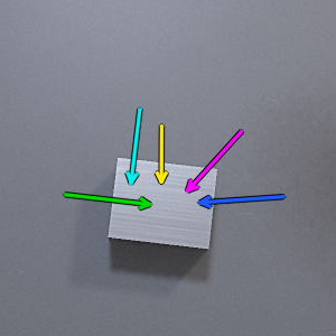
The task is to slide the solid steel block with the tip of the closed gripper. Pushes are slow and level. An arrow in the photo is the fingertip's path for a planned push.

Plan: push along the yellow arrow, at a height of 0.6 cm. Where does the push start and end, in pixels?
From (161, 125) to (161, 181)

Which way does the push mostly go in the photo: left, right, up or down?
down

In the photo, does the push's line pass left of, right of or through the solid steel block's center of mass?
Through it

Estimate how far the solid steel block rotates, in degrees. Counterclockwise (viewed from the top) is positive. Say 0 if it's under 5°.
0
